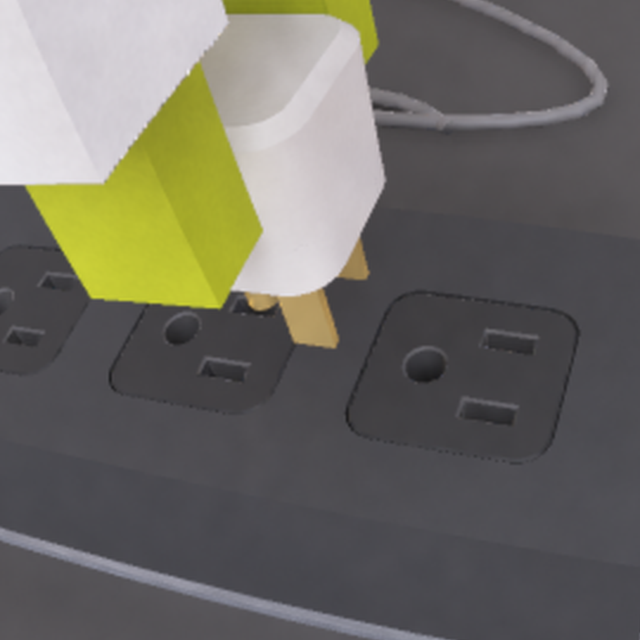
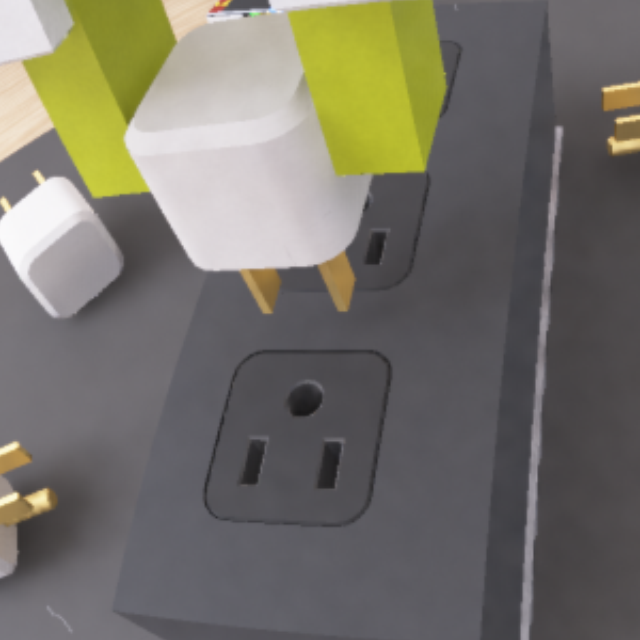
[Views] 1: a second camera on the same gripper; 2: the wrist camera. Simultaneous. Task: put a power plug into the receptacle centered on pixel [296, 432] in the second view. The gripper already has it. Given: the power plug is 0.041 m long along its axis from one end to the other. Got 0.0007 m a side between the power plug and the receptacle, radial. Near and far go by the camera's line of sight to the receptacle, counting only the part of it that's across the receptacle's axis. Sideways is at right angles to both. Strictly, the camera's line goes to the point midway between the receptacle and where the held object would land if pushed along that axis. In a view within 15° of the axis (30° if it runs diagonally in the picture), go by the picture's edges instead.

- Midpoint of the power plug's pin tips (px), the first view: [300, 304]
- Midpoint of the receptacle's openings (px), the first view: [464, 370]
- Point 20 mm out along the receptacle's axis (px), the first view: [448, 274]
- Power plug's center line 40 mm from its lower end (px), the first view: [227, 72]
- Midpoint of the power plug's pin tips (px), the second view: [316, 271]
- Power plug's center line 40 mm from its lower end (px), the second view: [232, 72]
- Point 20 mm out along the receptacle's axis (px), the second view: [248, 360]
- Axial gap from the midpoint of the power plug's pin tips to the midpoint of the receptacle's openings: 8.7 mm
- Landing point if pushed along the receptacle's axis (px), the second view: [331, 304]
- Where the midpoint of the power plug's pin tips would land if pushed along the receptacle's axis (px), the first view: [314, 342]
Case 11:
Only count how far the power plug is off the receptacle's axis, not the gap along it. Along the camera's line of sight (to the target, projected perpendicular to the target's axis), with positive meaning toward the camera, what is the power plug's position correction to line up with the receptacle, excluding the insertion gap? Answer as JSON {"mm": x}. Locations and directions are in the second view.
{"mm": 18.9}
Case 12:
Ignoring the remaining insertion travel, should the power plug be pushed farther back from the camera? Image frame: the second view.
No.
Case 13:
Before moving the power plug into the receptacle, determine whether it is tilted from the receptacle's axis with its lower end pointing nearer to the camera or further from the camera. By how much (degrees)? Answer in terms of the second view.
0°
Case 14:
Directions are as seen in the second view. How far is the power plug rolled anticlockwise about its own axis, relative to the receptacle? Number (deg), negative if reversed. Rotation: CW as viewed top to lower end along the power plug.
0
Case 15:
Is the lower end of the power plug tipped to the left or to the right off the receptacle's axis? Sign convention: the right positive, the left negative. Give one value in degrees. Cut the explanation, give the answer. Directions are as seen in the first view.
0
